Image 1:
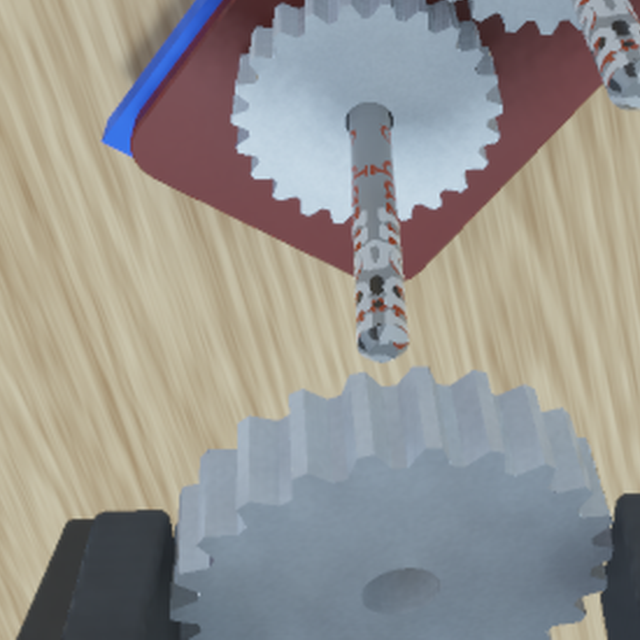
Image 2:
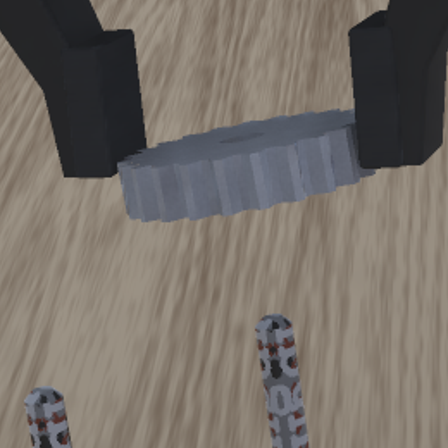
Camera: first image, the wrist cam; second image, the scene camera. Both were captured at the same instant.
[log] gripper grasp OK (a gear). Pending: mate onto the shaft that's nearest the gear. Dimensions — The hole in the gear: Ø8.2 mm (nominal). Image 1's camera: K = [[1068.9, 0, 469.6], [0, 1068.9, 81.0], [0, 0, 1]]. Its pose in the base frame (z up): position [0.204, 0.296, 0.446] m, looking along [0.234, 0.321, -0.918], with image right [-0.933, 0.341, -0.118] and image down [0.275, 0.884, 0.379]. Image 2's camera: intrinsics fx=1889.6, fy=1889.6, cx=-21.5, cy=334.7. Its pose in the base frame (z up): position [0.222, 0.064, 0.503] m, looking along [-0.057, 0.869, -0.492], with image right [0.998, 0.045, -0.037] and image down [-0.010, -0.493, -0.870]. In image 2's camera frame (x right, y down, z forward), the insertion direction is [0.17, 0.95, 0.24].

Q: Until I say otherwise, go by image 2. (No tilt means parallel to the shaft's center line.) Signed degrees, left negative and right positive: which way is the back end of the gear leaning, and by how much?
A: -3°
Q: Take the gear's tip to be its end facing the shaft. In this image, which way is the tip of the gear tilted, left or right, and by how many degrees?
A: Right, 3 degrees
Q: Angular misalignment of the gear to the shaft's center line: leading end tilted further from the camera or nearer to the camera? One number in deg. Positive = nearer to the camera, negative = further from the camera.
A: 2
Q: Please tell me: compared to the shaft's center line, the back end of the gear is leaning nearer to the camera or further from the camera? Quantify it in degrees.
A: further, 2°
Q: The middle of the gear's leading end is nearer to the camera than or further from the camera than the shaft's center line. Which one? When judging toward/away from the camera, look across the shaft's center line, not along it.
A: nearer
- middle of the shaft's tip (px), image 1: (383, 352)
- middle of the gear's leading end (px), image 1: (391, 508)
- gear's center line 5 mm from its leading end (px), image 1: (396, 550)
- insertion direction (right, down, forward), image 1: [-0.11, -0.54, 0.83]
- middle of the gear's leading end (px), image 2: (252, 190)
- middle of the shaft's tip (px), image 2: (272, 316)
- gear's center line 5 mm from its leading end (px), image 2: (247, 162)
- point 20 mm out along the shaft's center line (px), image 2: (257, 210)
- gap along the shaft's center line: 24 mm
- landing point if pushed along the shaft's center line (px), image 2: (271, 319)
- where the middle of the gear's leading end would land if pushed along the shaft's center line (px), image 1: (381, 344)
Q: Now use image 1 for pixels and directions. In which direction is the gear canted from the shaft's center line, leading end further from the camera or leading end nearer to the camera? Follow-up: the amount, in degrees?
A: nearer, 1°
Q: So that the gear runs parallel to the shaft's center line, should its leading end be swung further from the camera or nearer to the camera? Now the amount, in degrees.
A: further, 1°
